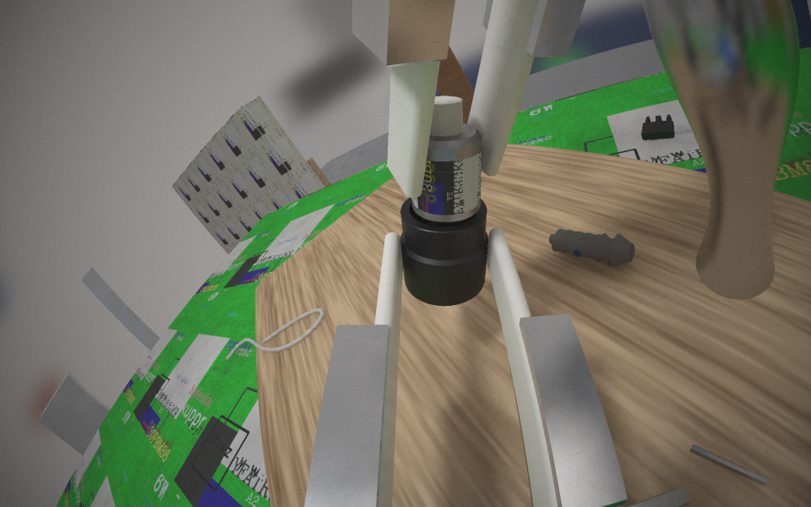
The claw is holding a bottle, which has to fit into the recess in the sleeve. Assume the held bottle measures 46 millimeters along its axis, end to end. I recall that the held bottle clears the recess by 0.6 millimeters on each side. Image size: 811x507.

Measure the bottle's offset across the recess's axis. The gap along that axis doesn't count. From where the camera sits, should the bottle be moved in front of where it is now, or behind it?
behind
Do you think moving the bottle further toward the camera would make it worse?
Yes
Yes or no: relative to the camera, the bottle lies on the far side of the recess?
No
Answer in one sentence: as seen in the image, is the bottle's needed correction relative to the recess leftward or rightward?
Its needed correction is leftward.
